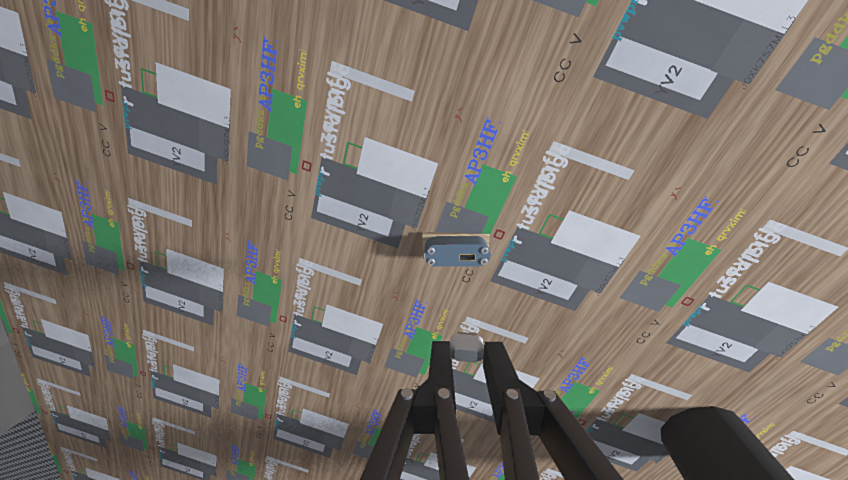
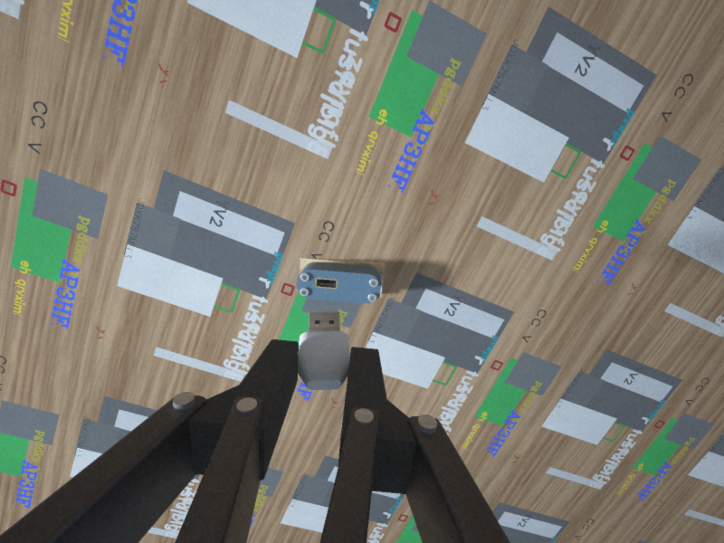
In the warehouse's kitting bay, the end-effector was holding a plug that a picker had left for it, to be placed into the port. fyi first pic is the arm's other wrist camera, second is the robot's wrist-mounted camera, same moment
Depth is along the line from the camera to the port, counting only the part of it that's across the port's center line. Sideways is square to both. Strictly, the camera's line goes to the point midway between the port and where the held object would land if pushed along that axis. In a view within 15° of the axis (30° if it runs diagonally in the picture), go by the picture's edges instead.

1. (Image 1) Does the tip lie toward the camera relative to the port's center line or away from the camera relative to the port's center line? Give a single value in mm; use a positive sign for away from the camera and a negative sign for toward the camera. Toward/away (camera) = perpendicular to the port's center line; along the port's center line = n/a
12.2

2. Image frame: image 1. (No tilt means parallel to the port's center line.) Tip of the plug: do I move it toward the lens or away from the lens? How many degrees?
Toward the lens, 24.2°

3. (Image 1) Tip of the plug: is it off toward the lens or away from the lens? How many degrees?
Away from the lens, 24.2°

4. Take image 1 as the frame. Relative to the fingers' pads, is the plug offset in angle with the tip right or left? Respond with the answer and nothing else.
right

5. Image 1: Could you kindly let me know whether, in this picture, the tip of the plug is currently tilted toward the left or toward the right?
The tip is tilted toward the right.

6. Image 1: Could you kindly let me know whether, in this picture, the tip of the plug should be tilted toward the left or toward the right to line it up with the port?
The tip should be tilted toward the left.
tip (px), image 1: (467, 335)
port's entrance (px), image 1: (467, 257)
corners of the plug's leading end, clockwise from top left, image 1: (457, 331), (477, 333), (477, 340), (457, 338)
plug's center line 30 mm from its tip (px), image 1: (465, 355)
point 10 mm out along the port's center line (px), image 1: (468, 263)
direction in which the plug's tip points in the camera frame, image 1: [0.16, -0.01, 0.99]
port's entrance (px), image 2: (326, 283)
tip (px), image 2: (324, 314)
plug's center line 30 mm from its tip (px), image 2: (324, 382)
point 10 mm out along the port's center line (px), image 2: (324, 288)
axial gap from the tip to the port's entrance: 76.6 mm
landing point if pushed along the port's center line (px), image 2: (341, 262)
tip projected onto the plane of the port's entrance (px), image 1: (456, 272)

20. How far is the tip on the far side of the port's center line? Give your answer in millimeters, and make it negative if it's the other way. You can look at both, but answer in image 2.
-16.1

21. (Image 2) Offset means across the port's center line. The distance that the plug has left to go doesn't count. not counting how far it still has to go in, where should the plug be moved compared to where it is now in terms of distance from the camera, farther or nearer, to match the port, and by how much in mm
farther, 16.1 mm
